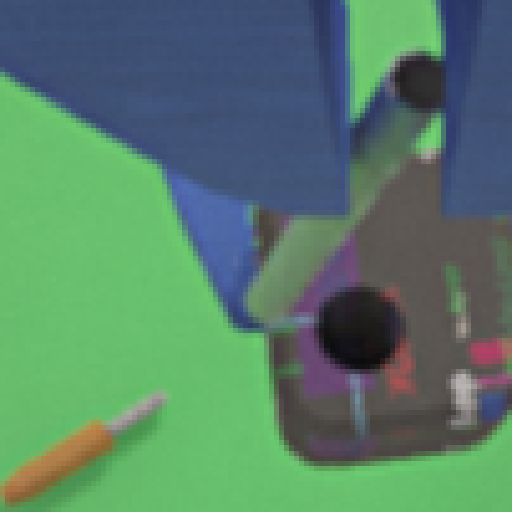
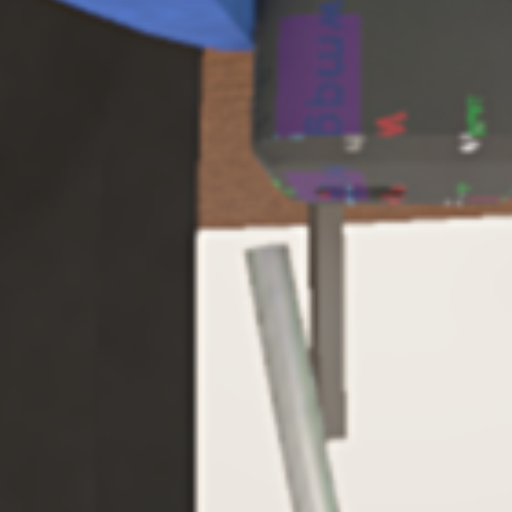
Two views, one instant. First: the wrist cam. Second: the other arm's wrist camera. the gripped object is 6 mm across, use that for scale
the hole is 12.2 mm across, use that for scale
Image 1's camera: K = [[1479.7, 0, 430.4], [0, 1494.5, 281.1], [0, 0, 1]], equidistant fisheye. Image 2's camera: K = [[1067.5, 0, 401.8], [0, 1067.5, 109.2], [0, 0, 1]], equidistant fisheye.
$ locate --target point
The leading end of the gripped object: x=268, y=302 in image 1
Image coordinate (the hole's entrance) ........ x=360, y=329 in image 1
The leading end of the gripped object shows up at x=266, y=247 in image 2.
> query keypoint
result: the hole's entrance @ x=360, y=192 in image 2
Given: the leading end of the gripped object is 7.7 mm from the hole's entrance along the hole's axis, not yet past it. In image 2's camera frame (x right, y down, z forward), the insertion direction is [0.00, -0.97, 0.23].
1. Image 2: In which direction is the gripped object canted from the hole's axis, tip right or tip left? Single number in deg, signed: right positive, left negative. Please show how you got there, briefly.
Tip at x=266, y=247
30 mm back along its center line: x=309, y=476
If it were straight, that would be at x=264, y=479
The difference has a component of 45.2 px right
At about 7.86 px/mm, that's 45.2 / 7.86 = 5.8 mm
Its tail end leans asin(5.8 / 30) = 11° that way, so its tip points left
Answer: -11
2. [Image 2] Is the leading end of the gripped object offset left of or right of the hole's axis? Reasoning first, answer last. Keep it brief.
Tip at x=266, y=247, hole at x=360, y=192
Gap along the axis ≈ 7.7 mm
Pushed straight in, it lands at x=267, y=188
Its miss has a component of 92.7 px left
Scale that way ≈ 7.6 px/mm
Offset = 92.7 / 7.6 = 12.2 mm
Answer: Left
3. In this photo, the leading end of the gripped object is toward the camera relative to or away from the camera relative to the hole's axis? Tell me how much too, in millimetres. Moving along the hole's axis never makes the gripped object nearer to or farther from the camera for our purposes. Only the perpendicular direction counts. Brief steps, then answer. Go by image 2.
Image 2: tip at x=266, y=247, hole at x=360, y=192
Image 1: tip at x=268, y=302, hole at x=360, y=329
Let g be the gap along the axis, d the offset away from image 2's camera, and s the offset to the right in image 2
s ≈ -12.2 mm
In image 2 it looks 7.2 mm out along the axis: 0.99 g + 0.15 d + 0.01 s = 7.2
In image 1 it looks 0.8 mm out along the axis: 0.23 g - 0.94 d + 0.26 s = 0.8
Solving: g = 7.7 mm, d = -2.3 mm
Answer: 2.3 mm toward
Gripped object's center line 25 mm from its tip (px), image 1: x=308, y=243
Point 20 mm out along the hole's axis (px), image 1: x=368, y=291
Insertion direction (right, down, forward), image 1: [-0.10, 0.26, 0.96]
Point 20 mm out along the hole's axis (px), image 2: x=359, y=343
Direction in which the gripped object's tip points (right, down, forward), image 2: [-0.19, -0.95, 0.23]
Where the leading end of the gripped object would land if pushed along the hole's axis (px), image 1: x=269, y=316
